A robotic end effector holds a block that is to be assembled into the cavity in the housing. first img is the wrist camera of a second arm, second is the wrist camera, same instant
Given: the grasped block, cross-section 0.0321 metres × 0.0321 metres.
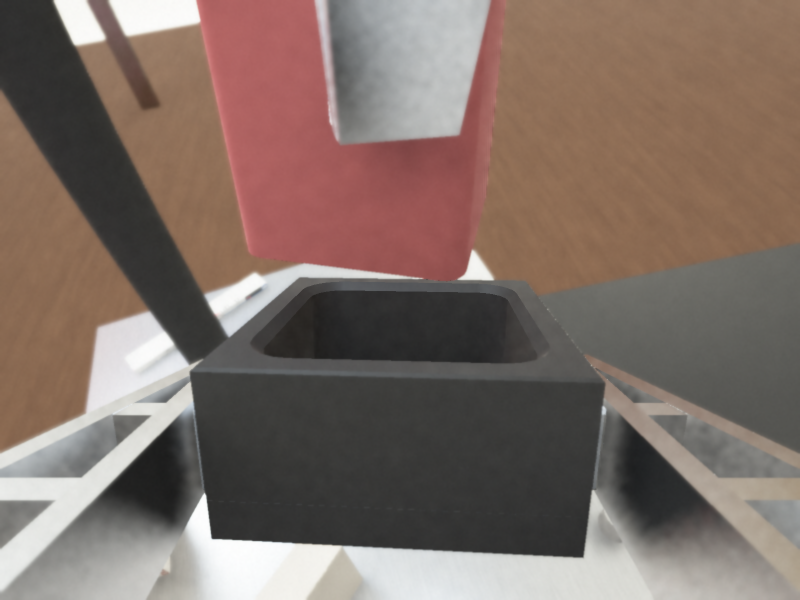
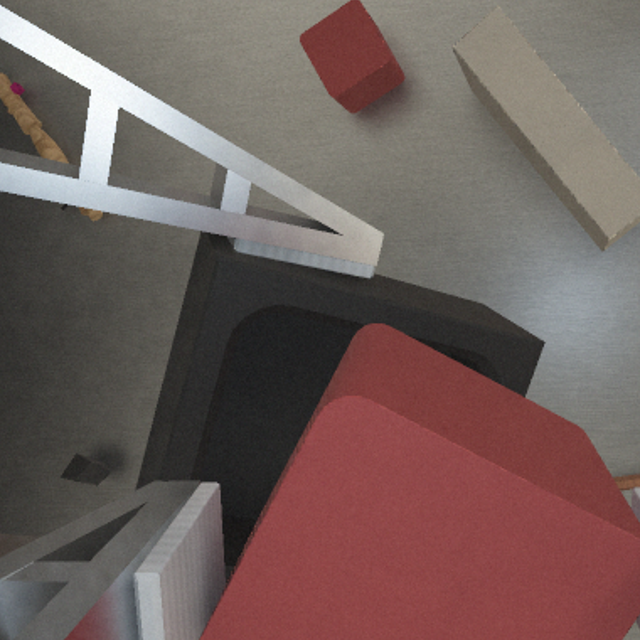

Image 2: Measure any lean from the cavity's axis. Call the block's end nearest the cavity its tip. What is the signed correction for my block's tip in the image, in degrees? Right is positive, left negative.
-19°
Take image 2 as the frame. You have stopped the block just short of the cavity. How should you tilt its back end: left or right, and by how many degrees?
Right, 19°
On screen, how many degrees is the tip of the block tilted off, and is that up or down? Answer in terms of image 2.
5°, down
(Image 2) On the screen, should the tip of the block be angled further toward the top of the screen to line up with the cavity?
Yes
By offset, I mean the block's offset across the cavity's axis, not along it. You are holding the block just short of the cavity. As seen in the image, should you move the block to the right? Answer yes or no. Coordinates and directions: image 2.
No
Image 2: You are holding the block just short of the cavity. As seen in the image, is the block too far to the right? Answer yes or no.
Yes
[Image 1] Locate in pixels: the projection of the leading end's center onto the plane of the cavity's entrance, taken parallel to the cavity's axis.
[380, 302]
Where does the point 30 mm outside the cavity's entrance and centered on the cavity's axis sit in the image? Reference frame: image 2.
[410, 581]
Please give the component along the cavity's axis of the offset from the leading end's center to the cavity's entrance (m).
0.0141 m
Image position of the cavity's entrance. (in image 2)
[344, 464]
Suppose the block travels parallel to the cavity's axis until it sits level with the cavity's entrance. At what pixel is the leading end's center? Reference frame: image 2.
[389, 442]
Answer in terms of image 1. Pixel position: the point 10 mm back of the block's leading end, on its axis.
[376, 158]
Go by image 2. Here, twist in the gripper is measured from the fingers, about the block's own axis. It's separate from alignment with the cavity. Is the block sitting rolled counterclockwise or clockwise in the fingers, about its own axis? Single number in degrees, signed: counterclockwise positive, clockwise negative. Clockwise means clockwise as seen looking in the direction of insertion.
-28
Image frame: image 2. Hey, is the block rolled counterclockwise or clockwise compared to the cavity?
Clockwise
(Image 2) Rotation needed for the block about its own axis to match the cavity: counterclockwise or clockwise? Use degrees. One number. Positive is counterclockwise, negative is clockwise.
10
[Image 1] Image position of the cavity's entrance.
[403, 312]
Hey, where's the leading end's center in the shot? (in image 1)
[378, 218]
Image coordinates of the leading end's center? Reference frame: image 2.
[421, 486]
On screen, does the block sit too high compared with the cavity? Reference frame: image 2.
Yes
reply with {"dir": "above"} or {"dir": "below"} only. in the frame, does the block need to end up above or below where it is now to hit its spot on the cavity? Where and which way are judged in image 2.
{"dir": "below"}
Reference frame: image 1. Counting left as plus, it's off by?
3.9 mm
